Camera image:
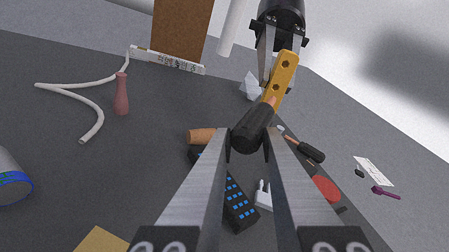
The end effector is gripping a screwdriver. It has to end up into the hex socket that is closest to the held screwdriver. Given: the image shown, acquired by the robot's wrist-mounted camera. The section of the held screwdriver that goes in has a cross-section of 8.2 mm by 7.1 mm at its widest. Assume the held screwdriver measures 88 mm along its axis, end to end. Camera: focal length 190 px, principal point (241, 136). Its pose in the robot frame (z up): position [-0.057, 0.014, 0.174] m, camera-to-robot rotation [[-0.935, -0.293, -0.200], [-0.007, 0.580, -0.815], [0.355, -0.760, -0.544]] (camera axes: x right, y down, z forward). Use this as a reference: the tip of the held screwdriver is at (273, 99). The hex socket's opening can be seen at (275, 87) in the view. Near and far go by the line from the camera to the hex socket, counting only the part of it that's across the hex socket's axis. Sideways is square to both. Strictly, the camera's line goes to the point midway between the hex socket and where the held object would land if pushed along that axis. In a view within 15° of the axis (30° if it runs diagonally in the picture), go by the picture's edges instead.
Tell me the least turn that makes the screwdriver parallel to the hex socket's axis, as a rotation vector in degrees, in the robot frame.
[6, 0, 21]
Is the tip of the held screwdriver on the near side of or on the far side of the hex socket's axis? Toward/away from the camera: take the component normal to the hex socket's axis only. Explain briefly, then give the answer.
Tip at (273, 99), hex socket at (275, 87)
Gap along the axis ≈ 40.6 mm
Pushed straight in, it lands at (268, 85)
Its miss has a component of 4.8 px to the near side
Scale that way ≈ 0.78 px/mm
Offset = 4.8 / 0.78 = 6.2 mm
Final answer: near side
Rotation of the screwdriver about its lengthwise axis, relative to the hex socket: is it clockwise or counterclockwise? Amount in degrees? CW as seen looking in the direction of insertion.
Hard to tell from this view: somewhere between 3 deg clockwise and 34 deg counterclockwise. I'd look again from closer, or from another side.
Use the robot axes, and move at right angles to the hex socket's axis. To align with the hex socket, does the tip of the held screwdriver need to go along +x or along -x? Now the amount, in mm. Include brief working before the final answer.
Move right ≈ 6.8 mm, along [-0.71, -0.01, 0.71]
Move to the far side ≈ 6.1 mm, along [-0.71, 0.01, -0.71]
x: 6.8 × -0.71 + 6.1 × -0.71 = -9.2 mm
Final answer: -x, 9.2 mm
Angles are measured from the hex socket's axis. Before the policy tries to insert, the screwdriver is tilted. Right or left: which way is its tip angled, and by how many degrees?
Right, 19 degrees
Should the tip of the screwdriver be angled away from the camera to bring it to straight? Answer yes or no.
no
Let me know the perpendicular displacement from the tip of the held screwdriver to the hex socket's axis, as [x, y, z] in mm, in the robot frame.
[-9.2, 0.0, 0.5]
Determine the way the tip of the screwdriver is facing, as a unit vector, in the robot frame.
[-0.35, -0.93, 0.09]
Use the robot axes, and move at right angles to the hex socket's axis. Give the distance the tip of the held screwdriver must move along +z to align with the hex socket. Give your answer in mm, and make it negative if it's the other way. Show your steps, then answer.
Move right ≈ 6.8 mm, along [-0.71, -0.01, 0.71]
Move to the far side ≈ 6.1 mm, along [-0.71, 0.01, -0.71]
z: 6.8 × 0.71 + 6.1 × -0.71 = 0.5 mm
Final answer: 0.5
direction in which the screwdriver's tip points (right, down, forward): [0.37, -0.51, 0.78]
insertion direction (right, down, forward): [0.00, -0.57, 0.82]
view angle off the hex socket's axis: 22 deg
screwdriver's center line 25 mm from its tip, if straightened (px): (276, 110)
